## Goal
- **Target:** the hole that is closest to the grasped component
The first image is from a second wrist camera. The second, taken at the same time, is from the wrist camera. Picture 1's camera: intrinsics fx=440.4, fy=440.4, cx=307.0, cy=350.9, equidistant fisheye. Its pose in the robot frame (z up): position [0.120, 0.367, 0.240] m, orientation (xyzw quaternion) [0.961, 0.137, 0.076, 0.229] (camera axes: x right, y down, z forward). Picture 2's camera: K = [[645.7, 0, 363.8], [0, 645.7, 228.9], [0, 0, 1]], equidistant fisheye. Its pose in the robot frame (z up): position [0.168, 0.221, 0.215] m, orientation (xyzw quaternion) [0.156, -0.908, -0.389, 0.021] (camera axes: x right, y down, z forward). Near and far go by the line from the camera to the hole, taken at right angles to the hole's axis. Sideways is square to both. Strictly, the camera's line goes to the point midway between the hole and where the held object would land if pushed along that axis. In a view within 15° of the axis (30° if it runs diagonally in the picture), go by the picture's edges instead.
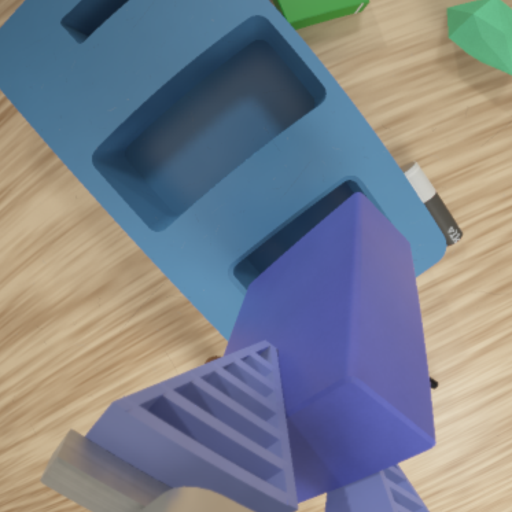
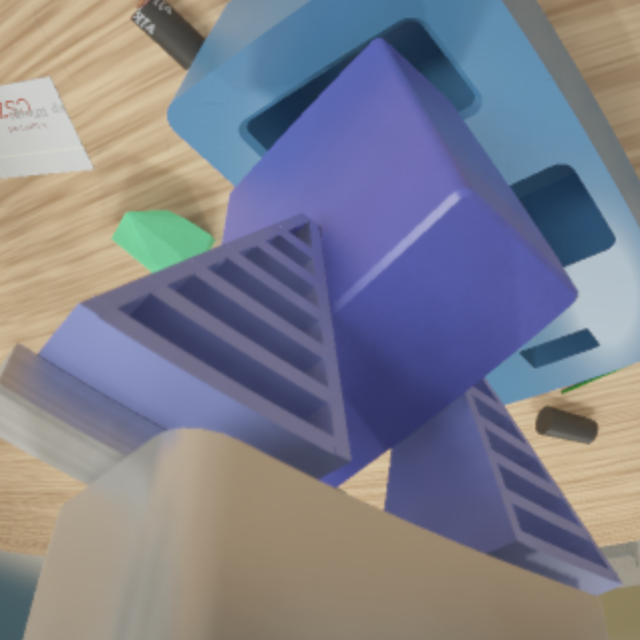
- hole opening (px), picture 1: [313, 254]
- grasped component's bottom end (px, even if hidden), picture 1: [325, 265]
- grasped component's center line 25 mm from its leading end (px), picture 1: [319, 305]
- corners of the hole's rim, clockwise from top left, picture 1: [228, 271], [352, 176], [396, 238], [277, 326]
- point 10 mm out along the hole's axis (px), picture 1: [315, 260]
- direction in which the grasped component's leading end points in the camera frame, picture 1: [0.11, -0.68, 0.73]
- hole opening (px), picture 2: [355, 116]
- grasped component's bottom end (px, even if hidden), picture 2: [338, 150]
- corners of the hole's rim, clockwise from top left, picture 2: [240, 129], [415, 19], [480, 105], [308, 195]
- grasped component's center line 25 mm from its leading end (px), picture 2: [346, 193]
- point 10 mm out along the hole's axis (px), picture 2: [352, 137]
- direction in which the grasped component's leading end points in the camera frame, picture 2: [-0.11, -0.50, 0.86]
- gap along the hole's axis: 16.0 mm
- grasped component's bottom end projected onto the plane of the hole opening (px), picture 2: [345, 115]
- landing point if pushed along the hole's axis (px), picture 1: [320, 254]
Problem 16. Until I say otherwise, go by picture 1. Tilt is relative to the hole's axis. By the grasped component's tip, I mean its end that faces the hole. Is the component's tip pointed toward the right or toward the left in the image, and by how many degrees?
Toward the right, 15.9°
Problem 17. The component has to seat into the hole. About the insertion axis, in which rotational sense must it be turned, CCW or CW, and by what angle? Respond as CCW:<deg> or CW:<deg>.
CW:8.6
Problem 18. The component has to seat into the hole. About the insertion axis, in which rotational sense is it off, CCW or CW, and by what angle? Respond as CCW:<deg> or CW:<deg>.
CCW:8.6
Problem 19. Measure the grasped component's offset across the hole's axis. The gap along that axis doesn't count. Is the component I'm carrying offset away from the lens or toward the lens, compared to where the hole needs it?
It's offset away from the lens.
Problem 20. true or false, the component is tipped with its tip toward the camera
true
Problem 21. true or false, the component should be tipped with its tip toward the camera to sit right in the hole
false
